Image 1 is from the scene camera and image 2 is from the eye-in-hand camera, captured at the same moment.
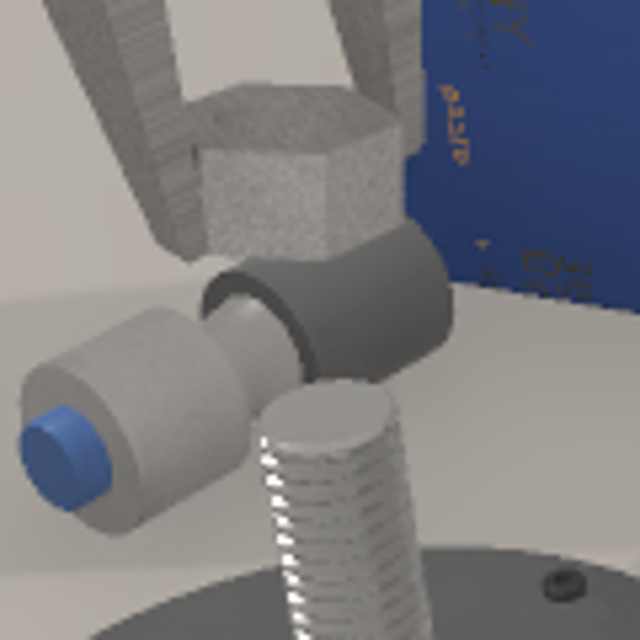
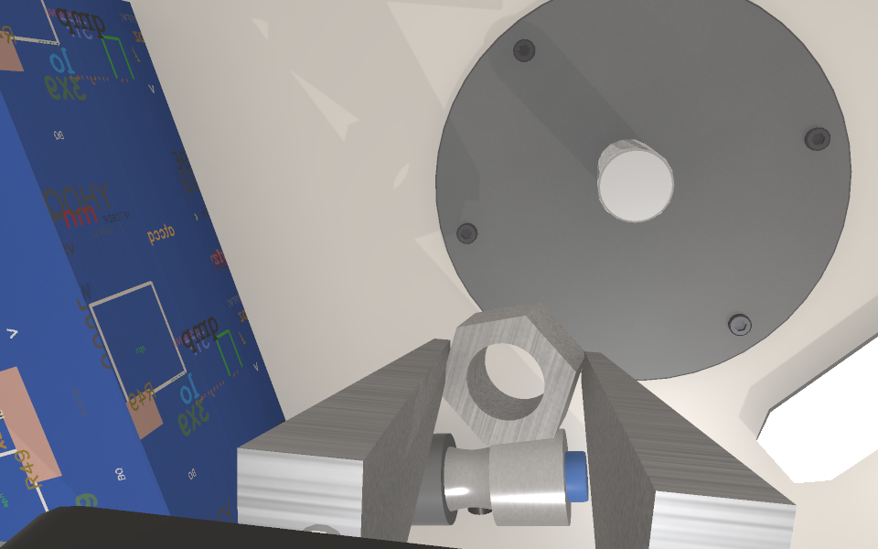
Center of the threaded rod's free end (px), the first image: (325, 412)
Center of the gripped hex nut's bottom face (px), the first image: (284, 221)
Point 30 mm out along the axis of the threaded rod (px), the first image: (284, 164)
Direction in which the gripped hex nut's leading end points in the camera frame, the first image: [-0.02, 0.93, 0.38]
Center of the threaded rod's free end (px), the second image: (635, 186)
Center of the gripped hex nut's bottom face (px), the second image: (520, 363)
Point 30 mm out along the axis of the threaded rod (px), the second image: (643, 202)
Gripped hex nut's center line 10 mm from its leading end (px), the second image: (509, 376)
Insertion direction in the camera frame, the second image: [0.19, -0.20, 0.96]
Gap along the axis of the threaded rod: 2.9 mm
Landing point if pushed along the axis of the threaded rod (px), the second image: (521, 359)
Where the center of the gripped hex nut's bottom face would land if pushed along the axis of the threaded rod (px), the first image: (287, 242)

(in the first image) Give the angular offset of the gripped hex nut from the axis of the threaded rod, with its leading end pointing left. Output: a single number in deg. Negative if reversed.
7

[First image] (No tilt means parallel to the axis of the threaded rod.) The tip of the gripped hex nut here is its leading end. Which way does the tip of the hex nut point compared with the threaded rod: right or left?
Left

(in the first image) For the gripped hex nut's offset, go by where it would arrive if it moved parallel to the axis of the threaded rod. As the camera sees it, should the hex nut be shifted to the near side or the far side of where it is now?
the near side

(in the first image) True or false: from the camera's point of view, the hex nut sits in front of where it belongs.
False

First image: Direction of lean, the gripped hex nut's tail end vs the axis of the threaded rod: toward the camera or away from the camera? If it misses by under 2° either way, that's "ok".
Away

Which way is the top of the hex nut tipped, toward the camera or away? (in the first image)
away
